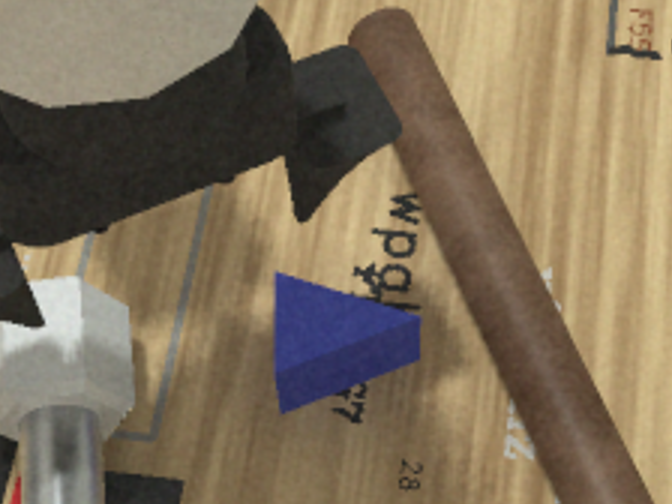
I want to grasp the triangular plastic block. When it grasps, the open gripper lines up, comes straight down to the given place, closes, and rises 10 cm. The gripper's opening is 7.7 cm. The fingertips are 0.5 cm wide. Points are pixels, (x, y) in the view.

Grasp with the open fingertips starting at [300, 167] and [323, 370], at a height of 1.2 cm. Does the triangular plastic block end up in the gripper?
No
